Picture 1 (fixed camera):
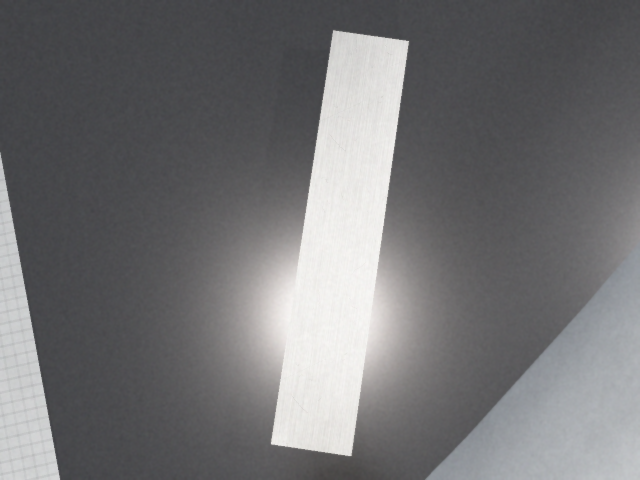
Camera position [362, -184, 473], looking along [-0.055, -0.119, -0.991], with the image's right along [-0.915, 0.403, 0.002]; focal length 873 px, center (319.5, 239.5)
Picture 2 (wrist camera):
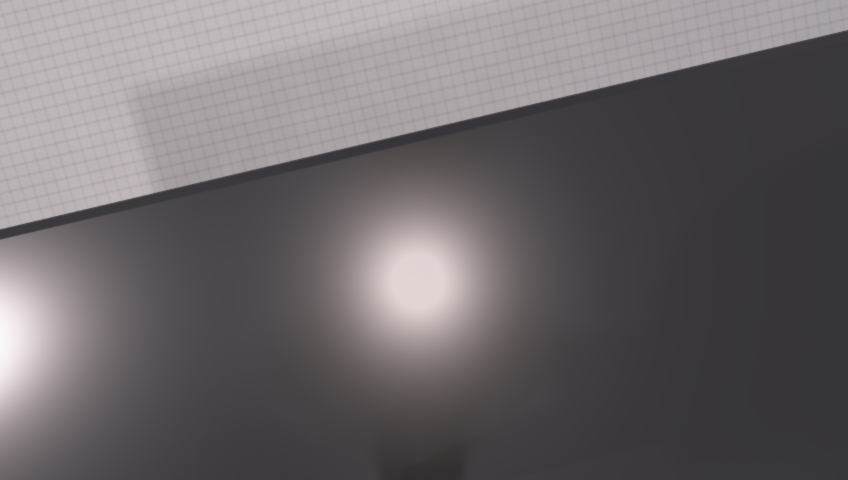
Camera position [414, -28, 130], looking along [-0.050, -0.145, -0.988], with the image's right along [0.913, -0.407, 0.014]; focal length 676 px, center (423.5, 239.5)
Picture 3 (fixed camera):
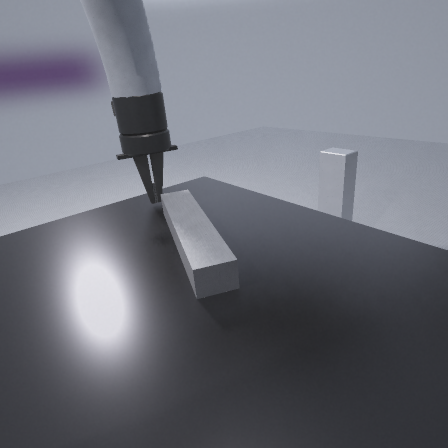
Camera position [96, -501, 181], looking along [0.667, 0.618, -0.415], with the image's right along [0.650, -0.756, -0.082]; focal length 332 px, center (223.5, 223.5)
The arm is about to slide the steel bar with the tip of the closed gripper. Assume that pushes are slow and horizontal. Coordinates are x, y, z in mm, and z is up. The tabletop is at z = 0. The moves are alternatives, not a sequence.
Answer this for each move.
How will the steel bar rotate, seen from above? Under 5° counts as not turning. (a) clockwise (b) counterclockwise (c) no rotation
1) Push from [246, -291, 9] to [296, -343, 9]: b
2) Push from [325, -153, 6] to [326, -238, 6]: a
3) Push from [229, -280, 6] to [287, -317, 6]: b
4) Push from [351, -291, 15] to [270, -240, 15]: a
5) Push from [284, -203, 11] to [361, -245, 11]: a
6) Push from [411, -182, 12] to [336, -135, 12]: b
